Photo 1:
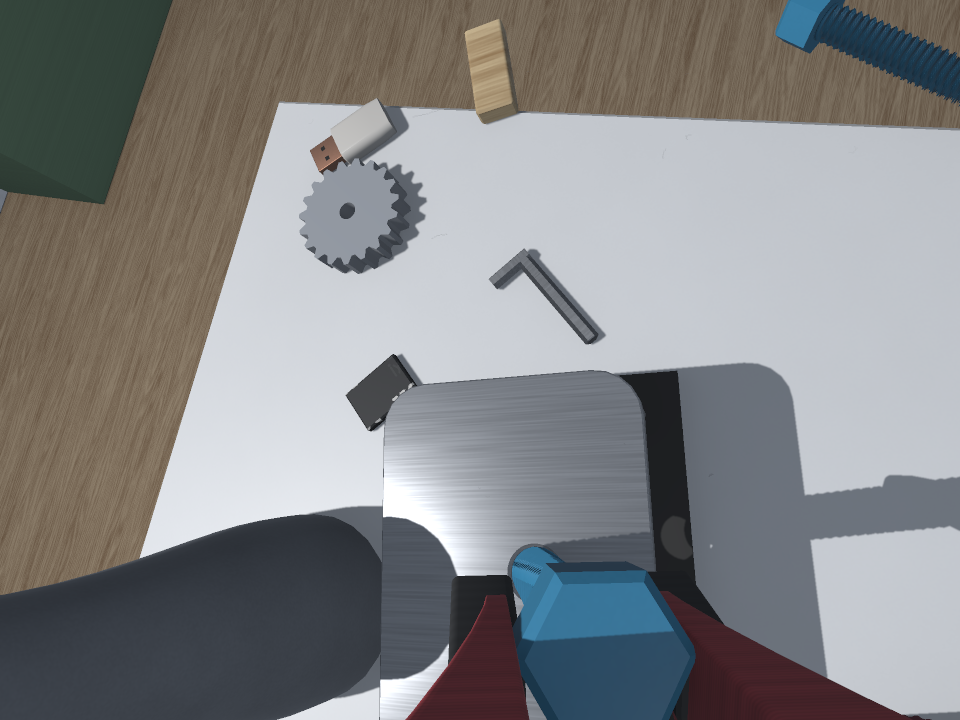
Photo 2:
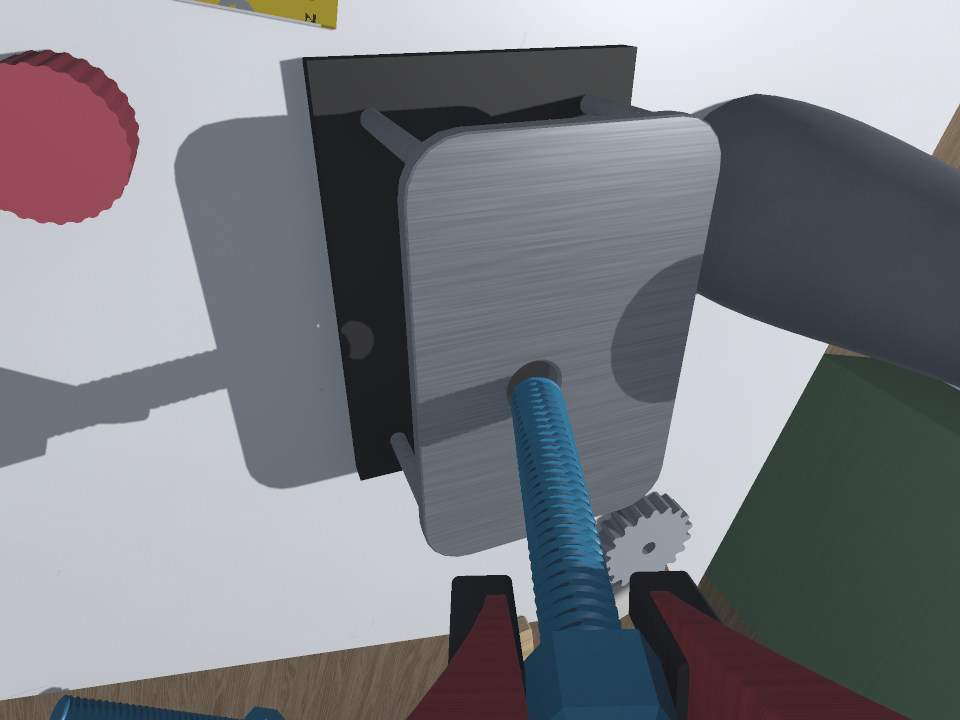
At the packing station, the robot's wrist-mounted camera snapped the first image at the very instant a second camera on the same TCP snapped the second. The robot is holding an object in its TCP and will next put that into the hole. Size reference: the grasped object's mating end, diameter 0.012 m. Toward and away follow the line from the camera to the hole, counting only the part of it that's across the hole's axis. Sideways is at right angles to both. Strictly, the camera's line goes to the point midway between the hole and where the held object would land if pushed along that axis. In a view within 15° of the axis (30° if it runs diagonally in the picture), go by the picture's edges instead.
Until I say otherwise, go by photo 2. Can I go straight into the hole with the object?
Not yet. Tilt the object's back end 15 deg to the right and 13 deg further from the camera, pivoting on its leading end. Shift the object 1.3 mm to the right. Then slide it straight in.
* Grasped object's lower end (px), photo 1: (536, 571)
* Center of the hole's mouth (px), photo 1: (535, 573)
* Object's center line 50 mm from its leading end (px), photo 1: (568, 611)
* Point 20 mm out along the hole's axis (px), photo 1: (512, 583)
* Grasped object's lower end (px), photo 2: (536, 397)
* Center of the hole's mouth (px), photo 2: (534, 386)
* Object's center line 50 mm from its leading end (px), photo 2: (569, 571)
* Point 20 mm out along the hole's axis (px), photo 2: (577, 437)
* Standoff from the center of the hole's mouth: 3.2 mm
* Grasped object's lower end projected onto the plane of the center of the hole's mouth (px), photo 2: (530, 390)
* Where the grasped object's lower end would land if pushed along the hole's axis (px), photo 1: (539, 570)
